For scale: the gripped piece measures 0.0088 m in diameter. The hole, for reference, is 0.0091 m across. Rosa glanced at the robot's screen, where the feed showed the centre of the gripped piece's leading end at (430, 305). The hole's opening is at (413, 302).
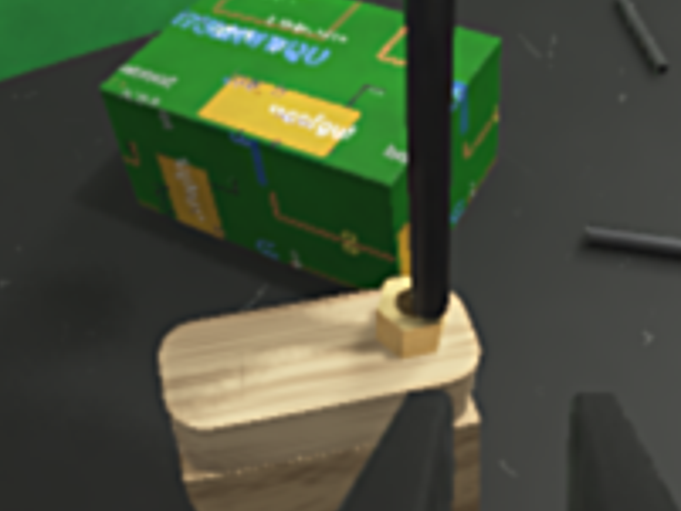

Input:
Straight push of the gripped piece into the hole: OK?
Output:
No. Swing the gripped piece's tail end 5.4° to the right, pivoting on its tip. Shift the gripped piece 0.40 cm to the left and 0.23 cm further from the camera. Then guide it straight in.
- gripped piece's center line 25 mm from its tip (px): (429, 227)
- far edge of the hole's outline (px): (415, 287)
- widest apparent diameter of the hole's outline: 39 px
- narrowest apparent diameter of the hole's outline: 30 px
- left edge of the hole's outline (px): (394, 299)
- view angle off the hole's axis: 39.8°
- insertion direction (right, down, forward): [-0.16, 0.69, 0.71]
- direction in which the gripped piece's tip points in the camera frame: [-0.07, 0.71, 0.70]
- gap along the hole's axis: 0.24 cm
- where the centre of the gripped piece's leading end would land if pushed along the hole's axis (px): (429, 311)
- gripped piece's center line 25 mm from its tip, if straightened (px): (440, 229)
